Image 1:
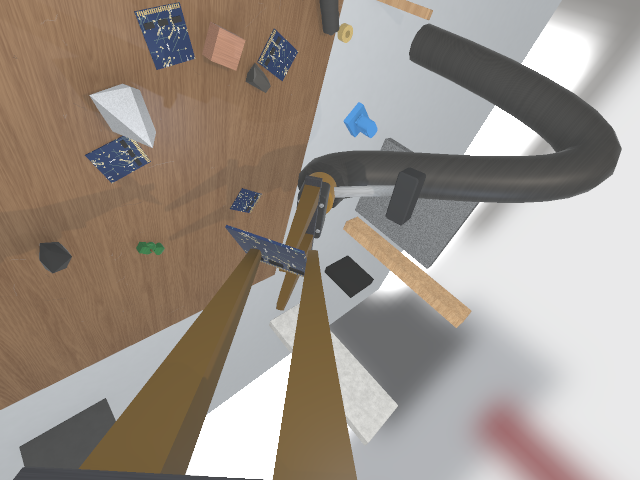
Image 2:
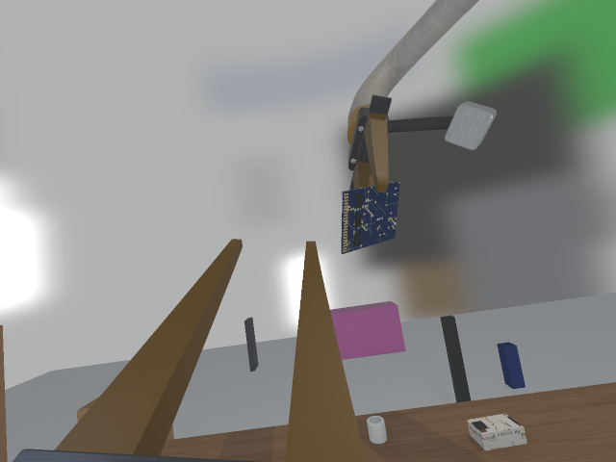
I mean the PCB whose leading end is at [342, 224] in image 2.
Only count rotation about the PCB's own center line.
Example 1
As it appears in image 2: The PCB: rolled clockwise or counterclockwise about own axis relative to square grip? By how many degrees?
Counterclockwise, 18.2°

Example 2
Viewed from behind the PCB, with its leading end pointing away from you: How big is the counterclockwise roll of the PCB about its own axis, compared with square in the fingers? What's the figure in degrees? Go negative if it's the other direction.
-18.2

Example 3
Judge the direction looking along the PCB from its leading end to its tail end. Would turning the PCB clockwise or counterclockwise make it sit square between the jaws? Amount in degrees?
Clockwise, 18.2°

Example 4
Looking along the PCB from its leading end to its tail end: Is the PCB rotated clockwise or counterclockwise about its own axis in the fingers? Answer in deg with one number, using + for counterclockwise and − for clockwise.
+18.2
